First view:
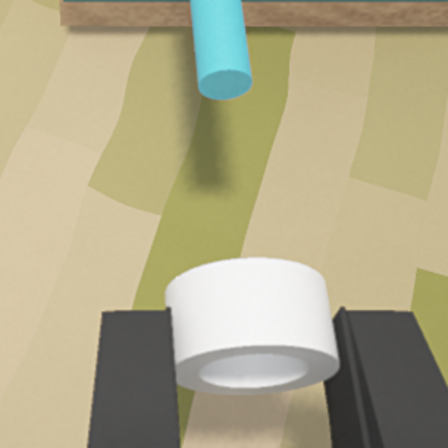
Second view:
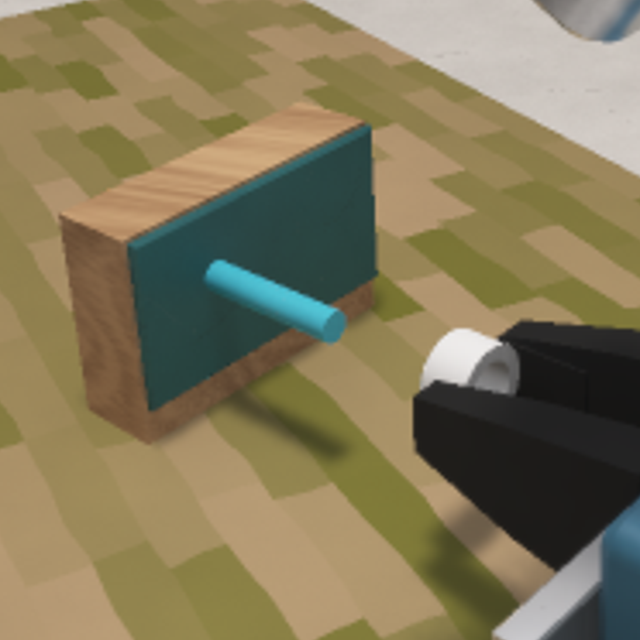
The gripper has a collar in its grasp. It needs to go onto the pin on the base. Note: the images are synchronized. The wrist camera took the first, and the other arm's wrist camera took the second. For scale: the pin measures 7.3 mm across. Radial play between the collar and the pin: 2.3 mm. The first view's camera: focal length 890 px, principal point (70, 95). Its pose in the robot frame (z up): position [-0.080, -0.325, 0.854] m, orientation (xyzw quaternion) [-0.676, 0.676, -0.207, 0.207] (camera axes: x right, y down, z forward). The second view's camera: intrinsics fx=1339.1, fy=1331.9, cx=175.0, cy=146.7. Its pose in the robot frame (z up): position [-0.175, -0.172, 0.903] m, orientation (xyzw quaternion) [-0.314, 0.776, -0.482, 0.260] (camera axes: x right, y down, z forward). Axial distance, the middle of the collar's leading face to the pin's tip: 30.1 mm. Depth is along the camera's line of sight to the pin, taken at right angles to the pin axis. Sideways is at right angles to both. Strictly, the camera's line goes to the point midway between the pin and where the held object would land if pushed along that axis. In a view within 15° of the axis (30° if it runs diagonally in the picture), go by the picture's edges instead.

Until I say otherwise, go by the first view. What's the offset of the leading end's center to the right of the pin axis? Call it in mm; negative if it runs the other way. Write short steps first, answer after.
Leading end at (244, 289), pin at (225, 84)
Gap along the axis ≈ 30.1 mm
Pushed straight on, it lands at (219, 76)
Its miss has a component of 4.5 px to the left
Scale that way ≈ 7.51 px/mm
Offset = 4.5 / 7.51 = 0.6 mm
Answer: -0.6

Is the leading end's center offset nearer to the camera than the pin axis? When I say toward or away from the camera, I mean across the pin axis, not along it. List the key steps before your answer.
The first view: leading end at (244, 289), pin at (225, 84)
The second view: leading end at (449, 372), pin at (334, 327)
Let g be the gap along the axis, d the offset away from the first view's camera, and s the offset to the right in the first view
s ≈ -0.6 mm
In the first view it looks 23.6 mm out along the axis: 0.83 g + 0.56 d = 23.6
In the second view it looks -0.9 mm across the axis (down is positive): 0.61 d - 0.79 s = -0.9
Solving: g = 30.0 mm, d = -2.3 mm
Answer: Yes

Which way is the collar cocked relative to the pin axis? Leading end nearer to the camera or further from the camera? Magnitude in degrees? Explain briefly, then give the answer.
If it were straight, the collar would be seen about 69° from end-on
It's seen about 69° from end-on
Its rear end leans 69 - 69 = 0°
Answer: 0°

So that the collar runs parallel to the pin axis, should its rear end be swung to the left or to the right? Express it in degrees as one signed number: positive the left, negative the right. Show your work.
Leading end at (244, 289)
10 mm back along its center line: (254, 376)
If it were straight, that would be at (254, 376)
The difference has a component of 0.1 px to the right
At about 9.32 px/mm, that's 0.1 / 9.32 = 0.0 mm
Its rear end leans asin(0.0 / 10) = 0° that way
Answer: 0

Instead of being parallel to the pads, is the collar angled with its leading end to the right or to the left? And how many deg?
0°

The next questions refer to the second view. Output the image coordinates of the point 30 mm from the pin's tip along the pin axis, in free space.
(452, 379)

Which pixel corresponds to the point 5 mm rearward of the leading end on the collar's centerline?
(470, 382)

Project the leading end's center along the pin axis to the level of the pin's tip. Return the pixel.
(330, 321)
